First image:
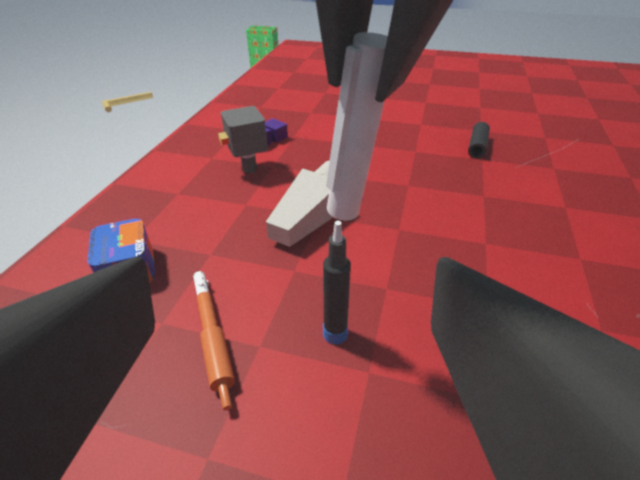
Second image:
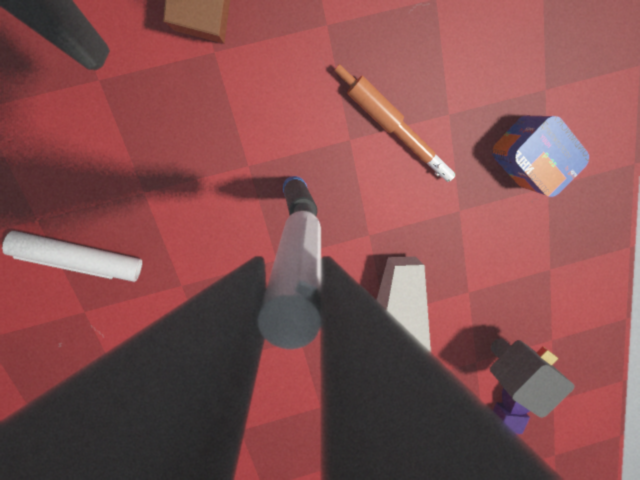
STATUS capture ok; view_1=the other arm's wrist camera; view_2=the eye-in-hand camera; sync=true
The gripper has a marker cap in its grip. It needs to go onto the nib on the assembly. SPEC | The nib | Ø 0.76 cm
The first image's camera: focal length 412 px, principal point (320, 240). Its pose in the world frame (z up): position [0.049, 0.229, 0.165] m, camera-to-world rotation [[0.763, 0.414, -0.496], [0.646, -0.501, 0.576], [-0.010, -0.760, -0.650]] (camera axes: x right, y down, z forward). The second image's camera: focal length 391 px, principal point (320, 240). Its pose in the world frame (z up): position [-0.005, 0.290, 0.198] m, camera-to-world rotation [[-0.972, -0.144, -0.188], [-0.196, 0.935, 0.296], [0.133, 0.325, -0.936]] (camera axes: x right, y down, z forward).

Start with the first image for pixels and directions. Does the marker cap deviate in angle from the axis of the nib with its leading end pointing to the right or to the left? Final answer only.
left
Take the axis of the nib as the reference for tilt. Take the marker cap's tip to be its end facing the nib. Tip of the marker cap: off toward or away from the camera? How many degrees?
Away, 3.2°
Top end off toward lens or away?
toward
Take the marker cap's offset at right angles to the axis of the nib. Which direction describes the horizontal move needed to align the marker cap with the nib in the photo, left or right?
Left
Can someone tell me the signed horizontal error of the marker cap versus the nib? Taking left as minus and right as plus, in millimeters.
+1.7 mm
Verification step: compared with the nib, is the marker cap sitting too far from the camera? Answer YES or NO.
NO
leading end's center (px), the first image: (343, 210)
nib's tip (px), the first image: (338, 222)
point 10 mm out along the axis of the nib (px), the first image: (338, 201)
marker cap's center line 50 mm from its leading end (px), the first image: (370, 70)
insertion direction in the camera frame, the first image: [0.01, 0.76, 0.65]
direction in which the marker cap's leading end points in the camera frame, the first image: [-0.11, 0.71, 0.69]
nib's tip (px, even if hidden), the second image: (308, 226)
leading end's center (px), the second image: (302, 228)
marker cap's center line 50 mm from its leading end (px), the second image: (292, 302)
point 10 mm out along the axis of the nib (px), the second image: (312, 235)
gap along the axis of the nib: 8.5 mm
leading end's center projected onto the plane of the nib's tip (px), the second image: (300, 220)
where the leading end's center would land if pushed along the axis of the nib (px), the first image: (342, 228)
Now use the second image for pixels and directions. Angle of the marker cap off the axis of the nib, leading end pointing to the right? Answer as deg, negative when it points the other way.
+7.4
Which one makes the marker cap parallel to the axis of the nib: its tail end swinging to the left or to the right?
right
